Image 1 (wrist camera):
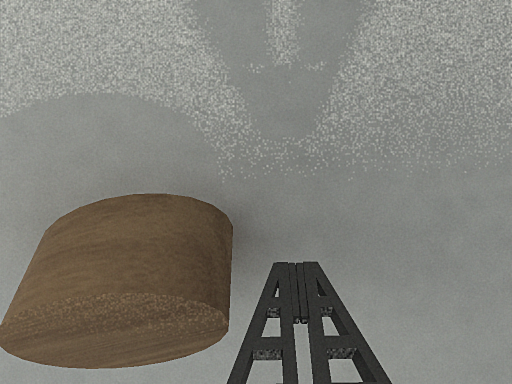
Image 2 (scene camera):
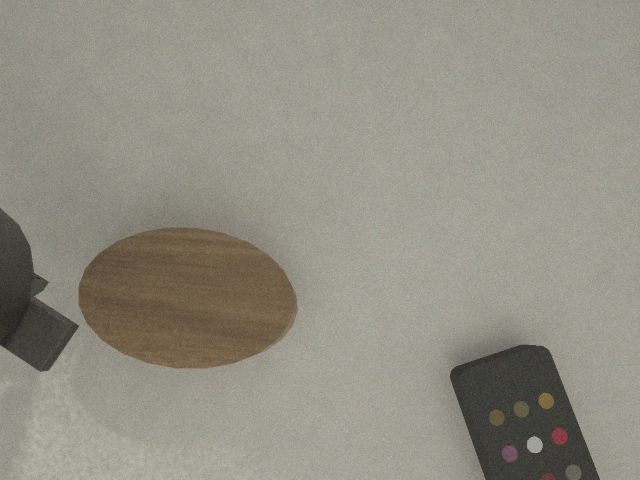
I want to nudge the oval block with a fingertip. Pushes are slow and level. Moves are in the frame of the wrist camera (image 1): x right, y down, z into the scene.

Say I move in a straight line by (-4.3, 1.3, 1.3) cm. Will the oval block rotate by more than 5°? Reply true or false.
false

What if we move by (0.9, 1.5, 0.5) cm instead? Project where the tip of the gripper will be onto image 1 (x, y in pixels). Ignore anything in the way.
(320, 308)

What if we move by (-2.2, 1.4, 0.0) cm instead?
(225, 311)

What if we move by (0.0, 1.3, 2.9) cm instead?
(287, 284)

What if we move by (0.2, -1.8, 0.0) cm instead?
(302, 207)

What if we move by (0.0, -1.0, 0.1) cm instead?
(294, 233)
